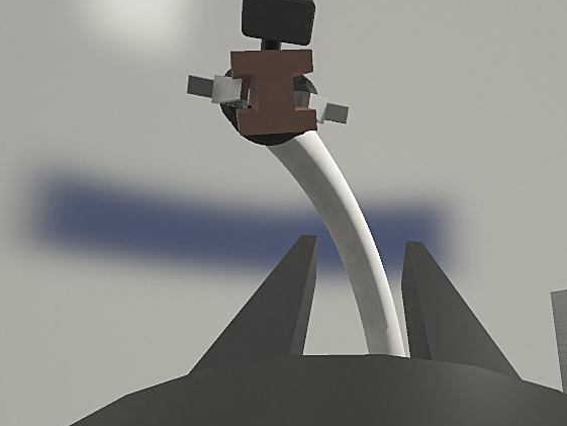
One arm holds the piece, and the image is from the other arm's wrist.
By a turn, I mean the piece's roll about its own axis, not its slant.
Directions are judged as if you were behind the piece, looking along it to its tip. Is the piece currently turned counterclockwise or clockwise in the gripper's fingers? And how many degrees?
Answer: 13.6 deg clockwise

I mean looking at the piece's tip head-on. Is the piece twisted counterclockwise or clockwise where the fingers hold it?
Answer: Counterclockwise
